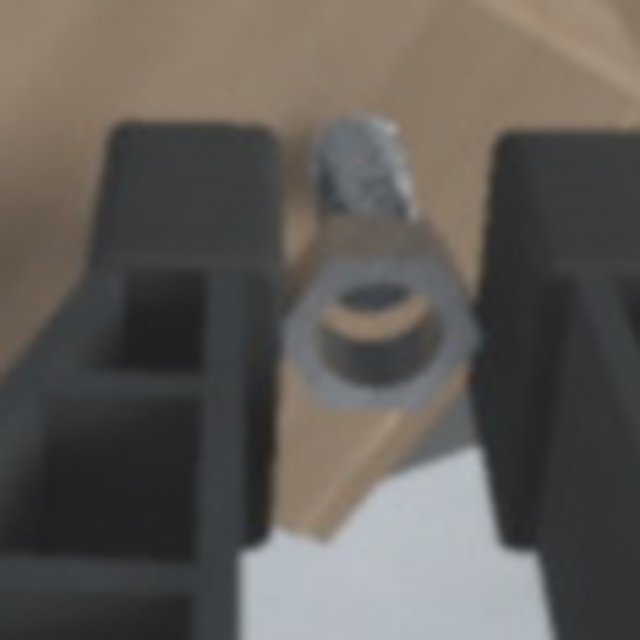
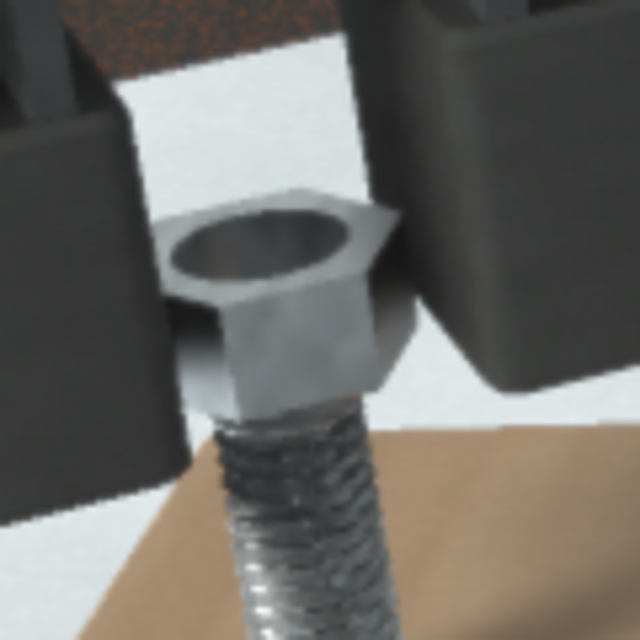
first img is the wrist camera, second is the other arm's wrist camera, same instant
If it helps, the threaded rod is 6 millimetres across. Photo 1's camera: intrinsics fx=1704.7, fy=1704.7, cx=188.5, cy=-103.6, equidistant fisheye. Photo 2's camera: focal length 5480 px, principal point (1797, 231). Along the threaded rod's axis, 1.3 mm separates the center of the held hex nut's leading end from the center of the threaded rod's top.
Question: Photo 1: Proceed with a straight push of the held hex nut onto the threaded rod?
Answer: Yes. It's lined up and straight, so slide it straight on.
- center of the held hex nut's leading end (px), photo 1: (373, 287)
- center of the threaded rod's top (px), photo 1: (372, 273)
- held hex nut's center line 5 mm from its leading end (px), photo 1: (379, 336)
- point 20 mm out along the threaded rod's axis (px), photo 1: (400, 492)
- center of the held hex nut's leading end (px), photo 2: (280, 365)
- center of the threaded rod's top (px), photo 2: (285, 397)
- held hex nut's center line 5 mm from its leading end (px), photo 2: (260, 247)
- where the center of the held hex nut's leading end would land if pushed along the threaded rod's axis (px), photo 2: (285, 395)
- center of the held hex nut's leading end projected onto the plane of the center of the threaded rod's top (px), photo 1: (371, 276)

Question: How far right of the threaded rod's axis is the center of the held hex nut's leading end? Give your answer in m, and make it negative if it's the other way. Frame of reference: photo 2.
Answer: 0.000
